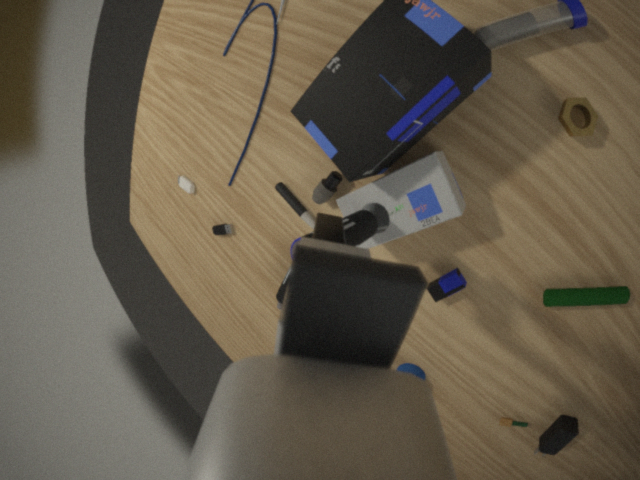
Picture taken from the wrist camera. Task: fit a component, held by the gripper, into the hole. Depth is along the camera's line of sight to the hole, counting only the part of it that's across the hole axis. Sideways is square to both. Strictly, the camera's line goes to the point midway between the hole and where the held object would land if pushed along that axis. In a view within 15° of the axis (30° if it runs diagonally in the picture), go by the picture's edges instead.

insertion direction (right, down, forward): [0.55, -0.30, 0.78]
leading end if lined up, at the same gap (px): [369, 221]

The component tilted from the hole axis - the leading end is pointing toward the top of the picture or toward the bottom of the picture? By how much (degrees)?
down, 1 deg

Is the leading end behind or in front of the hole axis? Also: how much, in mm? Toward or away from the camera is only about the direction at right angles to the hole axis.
behind, 5 mm

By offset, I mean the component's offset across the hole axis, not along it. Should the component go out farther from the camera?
No
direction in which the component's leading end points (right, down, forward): [0.56, -0.29, 0.77]
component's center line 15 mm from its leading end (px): [355, 229]
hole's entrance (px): [375, 217]
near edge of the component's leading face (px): [375, 217]
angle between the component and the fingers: 32 deg
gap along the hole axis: 10 mm
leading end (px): [364, 223]
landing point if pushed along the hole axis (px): [370, 220]
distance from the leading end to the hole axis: 5 mm
